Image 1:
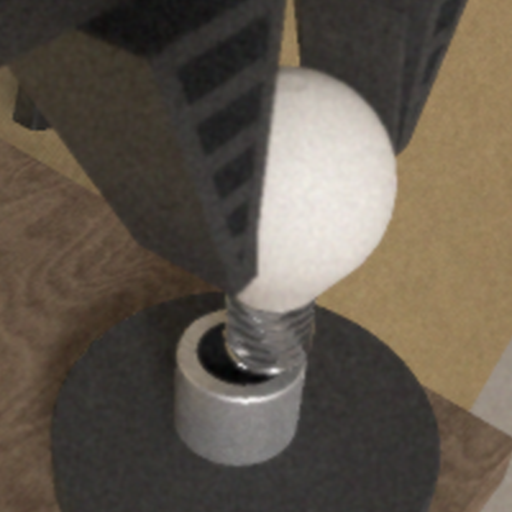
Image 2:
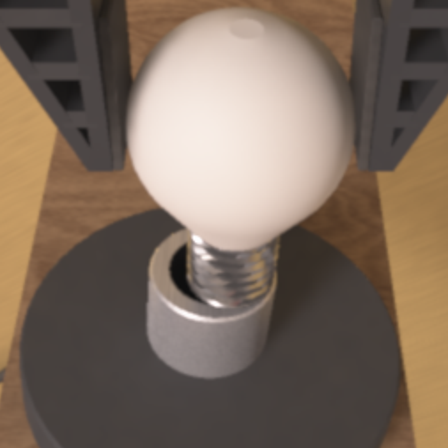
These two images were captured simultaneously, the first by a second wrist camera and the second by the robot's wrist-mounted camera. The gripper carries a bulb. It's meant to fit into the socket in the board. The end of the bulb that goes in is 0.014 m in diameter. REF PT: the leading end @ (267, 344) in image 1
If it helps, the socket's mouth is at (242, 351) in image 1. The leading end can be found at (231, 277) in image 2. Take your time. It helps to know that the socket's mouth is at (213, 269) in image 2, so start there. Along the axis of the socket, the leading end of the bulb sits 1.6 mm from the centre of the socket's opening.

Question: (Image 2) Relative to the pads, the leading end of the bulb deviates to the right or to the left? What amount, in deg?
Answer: Left, 3 degrees
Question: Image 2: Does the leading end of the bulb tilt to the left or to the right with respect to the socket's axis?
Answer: Right
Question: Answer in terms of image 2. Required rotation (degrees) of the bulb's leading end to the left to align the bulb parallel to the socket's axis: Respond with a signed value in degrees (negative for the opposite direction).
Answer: 2
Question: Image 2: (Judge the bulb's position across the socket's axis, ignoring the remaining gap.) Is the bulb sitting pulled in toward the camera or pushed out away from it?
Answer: Pulled in toward the camera, 2.6 mm.
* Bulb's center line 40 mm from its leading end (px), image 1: (285, 134)
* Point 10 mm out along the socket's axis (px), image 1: (247, 304)
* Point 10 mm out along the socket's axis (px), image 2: (218, 227)
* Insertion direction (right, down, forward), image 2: [-0.09, 0.74, 0.66]
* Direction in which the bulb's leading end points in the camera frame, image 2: [-0.05, 0.75, 0.66]
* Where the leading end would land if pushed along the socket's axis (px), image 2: (230, 283)
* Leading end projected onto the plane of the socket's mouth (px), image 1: (266, 351)
